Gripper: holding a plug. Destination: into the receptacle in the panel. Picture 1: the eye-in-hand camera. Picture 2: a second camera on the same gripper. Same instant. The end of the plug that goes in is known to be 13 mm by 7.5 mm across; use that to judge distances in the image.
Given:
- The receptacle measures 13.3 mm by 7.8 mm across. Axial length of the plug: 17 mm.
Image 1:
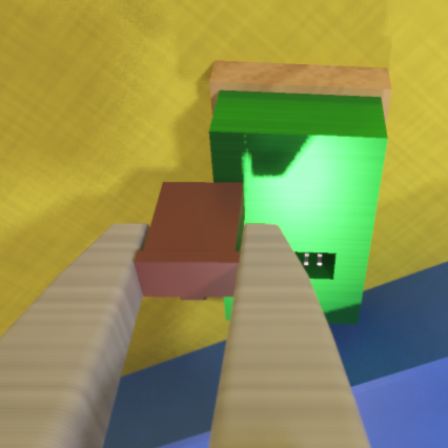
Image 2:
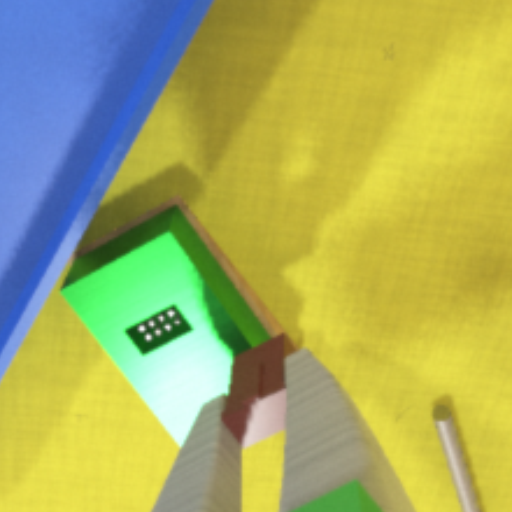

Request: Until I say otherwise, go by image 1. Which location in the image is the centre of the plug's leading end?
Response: [205, 197]
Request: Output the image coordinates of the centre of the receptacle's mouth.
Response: [299, 265]
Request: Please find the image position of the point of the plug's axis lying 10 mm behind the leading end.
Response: [196, 243]
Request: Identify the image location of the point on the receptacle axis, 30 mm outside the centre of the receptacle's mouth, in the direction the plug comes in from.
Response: [294, 428]
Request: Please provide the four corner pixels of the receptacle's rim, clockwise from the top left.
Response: [264, 250], [336, 252], [333, 279], [264, 277]
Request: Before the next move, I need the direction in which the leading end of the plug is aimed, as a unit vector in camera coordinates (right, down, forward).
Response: [-0.02, -0.63, 0.78]
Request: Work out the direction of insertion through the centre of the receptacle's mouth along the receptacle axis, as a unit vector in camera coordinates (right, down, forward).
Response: [0.00, -0.62, 0.78]
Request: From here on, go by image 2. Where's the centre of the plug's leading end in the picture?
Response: [266, 357]
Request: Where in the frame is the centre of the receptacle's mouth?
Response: [158, 330]
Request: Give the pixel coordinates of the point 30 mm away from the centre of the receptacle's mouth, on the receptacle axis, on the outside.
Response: [132, 445]
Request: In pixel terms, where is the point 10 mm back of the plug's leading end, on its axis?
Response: [265, 392]
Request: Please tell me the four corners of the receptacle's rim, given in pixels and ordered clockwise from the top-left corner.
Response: [122, 330], [174, 302], [195, 330], [142, 356]
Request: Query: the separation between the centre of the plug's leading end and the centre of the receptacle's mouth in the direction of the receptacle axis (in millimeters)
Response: 0
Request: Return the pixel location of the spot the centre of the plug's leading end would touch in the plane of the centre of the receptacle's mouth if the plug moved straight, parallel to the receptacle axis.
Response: [266, 356]
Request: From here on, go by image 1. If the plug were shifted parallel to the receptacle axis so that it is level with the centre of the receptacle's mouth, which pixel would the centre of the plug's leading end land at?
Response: [205, 195]
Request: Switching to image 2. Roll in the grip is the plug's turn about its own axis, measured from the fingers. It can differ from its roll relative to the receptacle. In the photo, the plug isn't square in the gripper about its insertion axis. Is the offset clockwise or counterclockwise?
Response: Clockwise
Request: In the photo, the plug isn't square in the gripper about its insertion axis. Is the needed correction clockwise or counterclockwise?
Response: Counterclockwise
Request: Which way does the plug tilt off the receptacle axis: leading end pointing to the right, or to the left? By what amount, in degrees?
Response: 1 deg right
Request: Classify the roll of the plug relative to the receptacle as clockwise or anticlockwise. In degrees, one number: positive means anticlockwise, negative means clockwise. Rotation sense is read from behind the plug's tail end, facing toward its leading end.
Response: 1
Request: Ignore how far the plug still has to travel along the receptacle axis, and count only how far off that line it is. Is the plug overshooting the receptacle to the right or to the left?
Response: right
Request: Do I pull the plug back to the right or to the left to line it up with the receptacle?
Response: left
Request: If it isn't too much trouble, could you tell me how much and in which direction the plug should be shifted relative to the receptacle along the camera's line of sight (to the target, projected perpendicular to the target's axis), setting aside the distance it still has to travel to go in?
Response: 4 mm toward the camera
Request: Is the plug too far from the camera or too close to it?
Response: Too far from the camera, by 4 mm.
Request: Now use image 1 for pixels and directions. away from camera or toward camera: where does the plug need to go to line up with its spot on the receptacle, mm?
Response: away from camera, 16 mm
